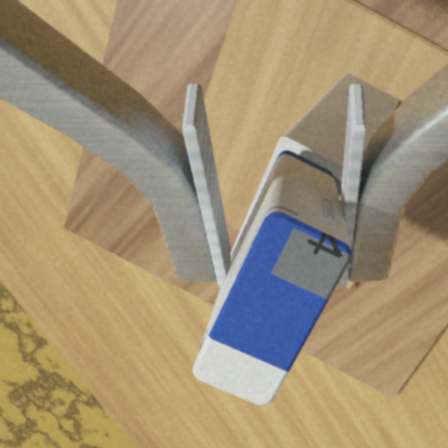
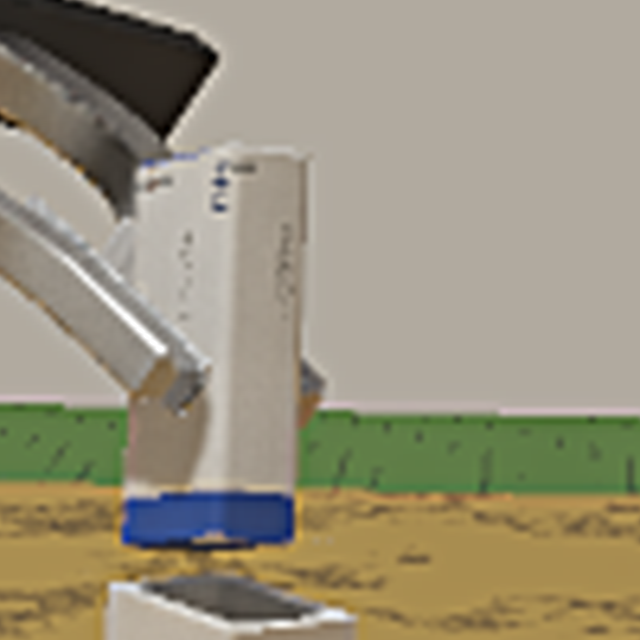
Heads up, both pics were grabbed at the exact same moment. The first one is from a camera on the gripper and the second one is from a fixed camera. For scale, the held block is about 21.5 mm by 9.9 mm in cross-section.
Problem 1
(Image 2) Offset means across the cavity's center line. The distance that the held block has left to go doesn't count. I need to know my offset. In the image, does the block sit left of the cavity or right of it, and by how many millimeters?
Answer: Left of it, 2.5 mm

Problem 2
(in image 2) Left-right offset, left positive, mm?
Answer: 2.5 mm

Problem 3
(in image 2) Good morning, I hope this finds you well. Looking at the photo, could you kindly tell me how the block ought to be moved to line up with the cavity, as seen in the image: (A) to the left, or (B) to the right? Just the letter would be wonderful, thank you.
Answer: B

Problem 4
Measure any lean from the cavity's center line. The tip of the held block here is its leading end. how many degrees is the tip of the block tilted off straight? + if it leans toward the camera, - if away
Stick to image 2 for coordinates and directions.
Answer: +14.8°

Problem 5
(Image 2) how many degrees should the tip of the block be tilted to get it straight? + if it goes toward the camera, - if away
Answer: -14.8°

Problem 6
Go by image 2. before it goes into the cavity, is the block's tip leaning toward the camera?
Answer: yes

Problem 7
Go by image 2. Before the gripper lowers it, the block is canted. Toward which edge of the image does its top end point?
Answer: Right

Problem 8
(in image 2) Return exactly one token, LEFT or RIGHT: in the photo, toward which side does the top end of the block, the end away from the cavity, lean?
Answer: RIGHT

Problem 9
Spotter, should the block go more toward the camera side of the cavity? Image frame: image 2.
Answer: Yes

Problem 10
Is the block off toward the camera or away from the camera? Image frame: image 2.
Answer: away from the camera

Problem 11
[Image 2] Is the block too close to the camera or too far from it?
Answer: Too far
